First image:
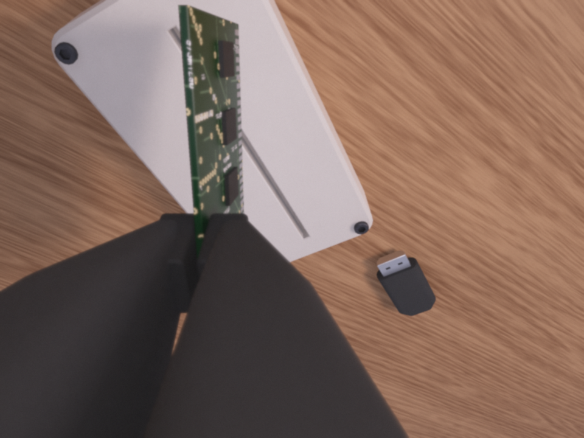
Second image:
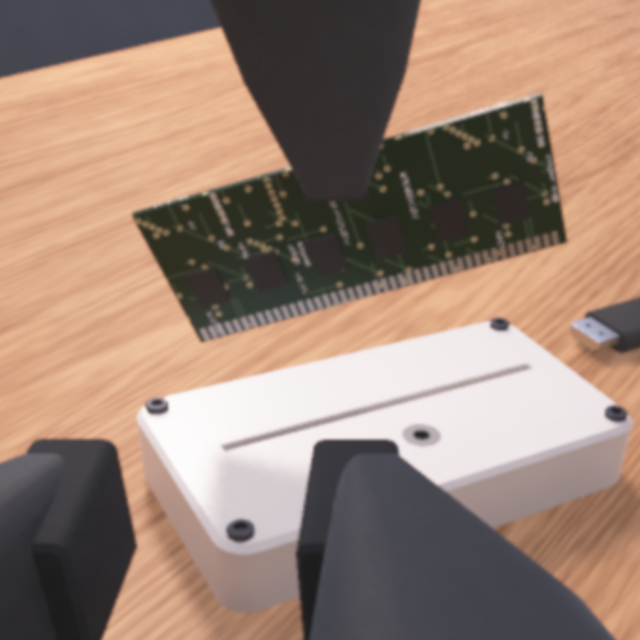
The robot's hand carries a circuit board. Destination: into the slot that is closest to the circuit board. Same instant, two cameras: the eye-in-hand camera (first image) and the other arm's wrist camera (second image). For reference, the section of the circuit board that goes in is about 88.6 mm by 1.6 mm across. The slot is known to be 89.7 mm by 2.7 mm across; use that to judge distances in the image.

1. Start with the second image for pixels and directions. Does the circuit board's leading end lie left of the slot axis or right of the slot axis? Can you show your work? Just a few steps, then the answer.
Leading end at (380, 292), slot at (389, 403)
Gap along the axis ≈ 31.9 mm
Pushed straight in, it lands at (373, 407)
Its miss has a component of 15.4 px left
Scale that way ≈ 3.95 px/mm
Offset = 15.4 / 3.95 = 3.9 mm
Answer: left
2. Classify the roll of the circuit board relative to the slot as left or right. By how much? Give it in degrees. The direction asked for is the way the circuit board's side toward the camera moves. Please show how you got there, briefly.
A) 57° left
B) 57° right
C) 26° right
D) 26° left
Across its leading end, its midline runs from (209, 339) to (557, 243)
Matched to the slot, that would run from (223, 386) to (524, 205)
So it's rolled about 26° left
Answer: D
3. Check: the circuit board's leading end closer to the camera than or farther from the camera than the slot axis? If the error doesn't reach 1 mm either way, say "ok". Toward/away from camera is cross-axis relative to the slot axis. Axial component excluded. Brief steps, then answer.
The second image: leading end at (380, 292), slot at (389, 403)
The first image: leading end at (241, 200), slot at (251, 153)
Let g be the gap along the axis, d the offset away from the second image's camera, and s the offset to the right in the second image
s ≈ -3.9 mm
In the second image it looks 25.5 mm out along the axis: 0.84 g + 0.55 d + 0.01 s = 25.5
In the first image it looks -2.3 mm across the axis (right is positive): 1.0 d + 0.01 s = -2.3
Solving: g = 31.9 mm, d = -2.3 mm
Answer: closer
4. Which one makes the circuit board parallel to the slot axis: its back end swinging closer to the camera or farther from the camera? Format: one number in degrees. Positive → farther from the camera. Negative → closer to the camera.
11
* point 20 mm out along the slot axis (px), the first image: (250, 187)
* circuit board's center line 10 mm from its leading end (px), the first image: (232, 212)
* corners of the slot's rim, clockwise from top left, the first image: (169, 35), (178, 30), (308, 235), (302, 237)
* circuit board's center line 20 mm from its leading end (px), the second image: (354, 220)
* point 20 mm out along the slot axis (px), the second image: (394, 333)
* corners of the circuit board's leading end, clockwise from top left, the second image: (209, 337), (557, 241), (558, 245), (209, 341)
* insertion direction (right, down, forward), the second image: [-0.07, 0.81, 0.59]
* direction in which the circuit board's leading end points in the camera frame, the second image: [0.25, 0.66, 0.71]
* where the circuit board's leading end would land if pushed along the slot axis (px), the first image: (245, 142)
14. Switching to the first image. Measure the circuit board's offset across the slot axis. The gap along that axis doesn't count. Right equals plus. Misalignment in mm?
-2.4 mm
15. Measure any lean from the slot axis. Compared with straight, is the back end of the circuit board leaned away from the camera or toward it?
Toward the camera
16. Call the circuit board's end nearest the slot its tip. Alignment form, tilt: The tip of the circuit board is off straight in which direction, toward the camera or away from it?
The tip is off straight by 18° away from the camera.
